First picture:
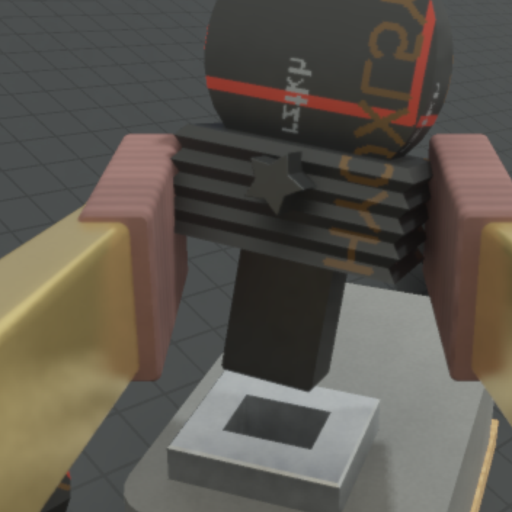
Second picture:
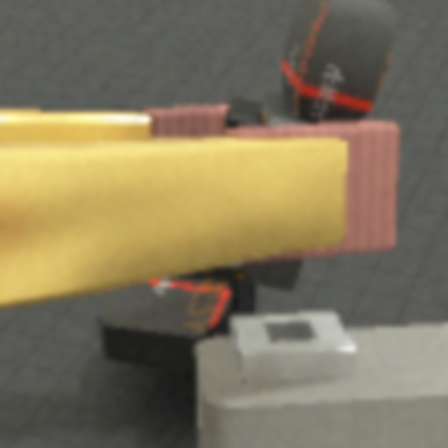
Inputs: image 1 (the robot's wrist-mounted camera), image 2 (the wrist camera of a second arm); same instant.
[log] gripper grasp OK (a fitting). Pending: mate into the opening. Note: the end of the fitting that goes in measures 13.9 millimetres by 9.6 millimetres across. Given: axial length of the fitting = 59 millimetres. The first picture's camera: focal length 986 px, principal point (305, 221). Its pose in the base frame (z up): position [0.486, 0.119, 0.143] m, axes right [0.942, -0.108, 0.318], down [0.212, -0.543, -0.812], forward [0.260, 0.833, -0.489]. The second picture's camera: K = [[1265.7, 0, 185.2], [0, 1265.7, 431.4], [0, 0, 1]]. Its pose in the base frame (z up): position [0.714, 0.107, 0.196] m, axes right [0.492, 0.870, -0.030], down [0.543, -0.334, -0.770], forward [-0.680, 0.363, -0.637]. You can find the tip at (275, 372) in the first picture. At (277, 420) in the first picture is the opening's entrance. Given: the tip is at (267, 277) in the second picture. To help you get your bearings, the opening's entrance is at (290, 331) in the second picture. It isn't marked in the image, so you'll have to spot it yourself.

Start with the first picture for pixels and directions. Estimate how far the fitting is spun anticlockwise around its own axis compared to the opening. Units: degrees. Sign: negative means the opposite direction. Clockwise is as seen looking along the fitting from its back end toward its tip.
0
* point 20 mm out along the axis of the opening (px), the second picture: (288, 239)
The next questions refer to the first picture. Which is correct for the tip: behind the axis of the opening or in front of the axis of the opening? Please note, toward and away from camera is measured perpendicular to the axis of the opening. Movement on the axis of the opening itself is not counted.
in front
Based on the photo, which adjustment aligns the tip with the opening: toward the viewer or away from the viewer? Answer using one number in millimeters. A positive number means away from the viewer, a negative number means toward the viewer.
5.0
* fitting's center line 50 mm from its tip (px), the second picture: (339, 37)
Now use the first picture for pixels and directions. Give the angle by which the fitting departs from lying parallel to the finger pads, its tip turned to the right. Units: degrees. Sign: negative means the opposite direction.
-10
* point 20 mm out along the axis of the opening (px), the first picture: (277, 311)
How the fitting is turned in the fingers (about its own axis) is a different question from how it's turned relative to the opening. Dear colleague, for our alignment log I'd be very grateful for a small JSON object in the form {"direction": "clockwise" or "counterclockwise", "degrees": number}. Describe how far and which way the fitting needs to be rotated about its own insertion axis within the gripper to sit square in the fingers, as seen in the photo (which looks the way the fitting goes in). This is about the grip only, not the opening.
{"direction": "counterclockwise", "degrees": 17}
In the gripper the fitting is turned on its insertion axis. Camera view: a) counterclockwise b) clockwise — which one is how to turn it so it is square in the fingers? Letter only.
a
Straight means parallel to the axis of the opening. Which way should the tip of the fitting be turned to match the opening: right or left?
Right
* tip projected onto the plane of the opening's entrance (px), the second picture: (268, 334)
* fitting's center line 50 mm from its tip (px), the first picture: (334, 36)
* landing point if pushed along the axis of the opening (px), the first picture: (275, 440)
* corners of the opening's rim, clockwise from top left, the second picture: (262, 323), (309, 320), (319, 339), (270, 342)
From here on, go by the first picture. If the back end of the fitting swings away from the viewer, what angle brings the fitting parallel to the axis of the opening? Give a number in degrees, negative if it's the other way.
-15
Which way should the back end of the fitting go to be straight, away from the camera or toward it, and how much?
Toward the camera, 15 degrees.
